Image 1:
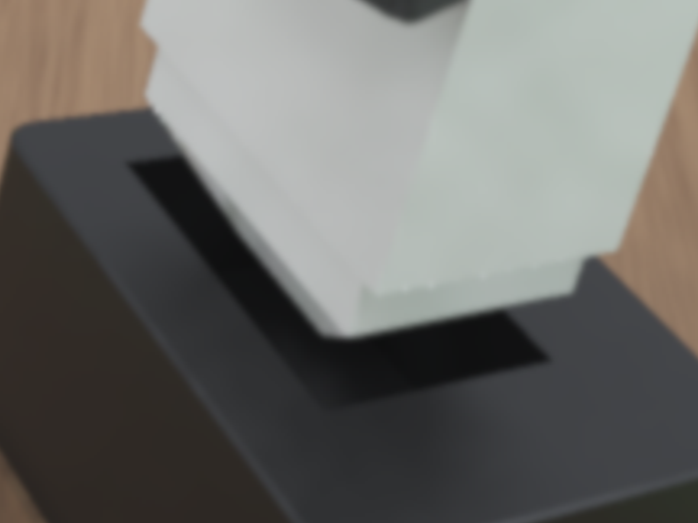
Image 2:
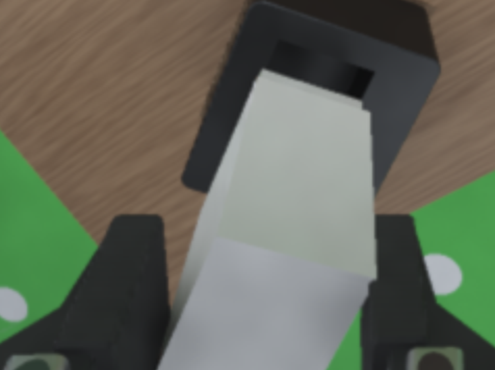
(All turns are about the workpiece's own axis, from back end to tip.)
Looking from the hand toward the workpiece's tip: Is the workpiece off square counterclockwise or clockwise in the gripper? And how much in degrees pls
20 deg clockwise
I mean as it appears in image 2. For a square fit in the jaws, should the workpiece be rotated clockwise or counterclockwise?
Counterclockwise
